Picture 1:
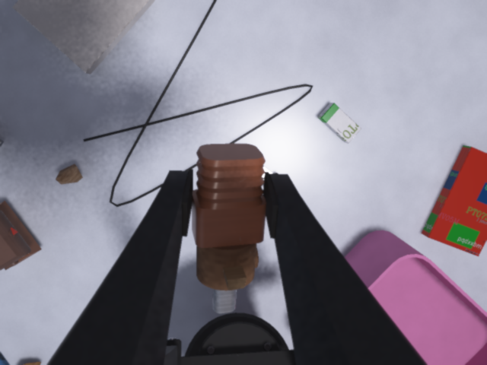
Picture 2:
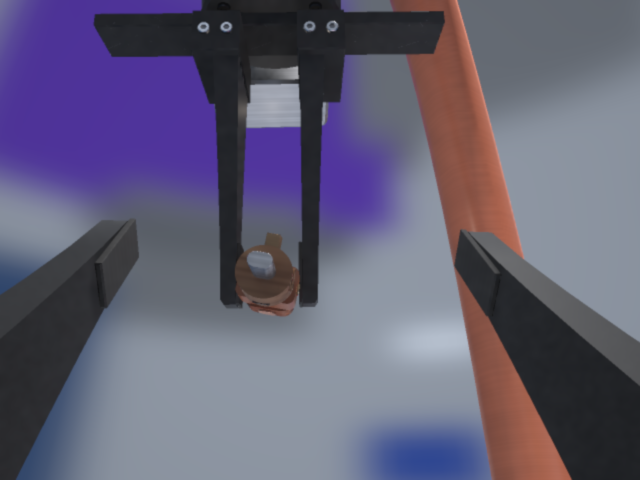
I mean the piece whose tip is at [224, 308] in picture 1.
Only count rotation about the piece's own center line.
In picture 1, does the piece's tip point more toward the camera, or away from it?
away

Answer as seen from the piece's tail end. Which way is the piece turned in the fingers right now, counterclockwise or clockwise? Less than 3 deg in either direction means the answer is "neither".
counterclockwise

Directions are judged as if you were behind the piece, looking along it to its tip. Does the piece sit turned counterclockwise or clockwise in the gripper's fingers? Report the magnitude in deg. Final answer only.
counterclockwise, 11 deg

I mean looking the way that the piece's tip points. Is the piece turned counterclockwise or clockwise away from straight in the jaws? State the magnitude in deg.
counterclockwise, 11 deg

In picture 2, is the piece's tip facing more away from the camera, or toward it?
toward
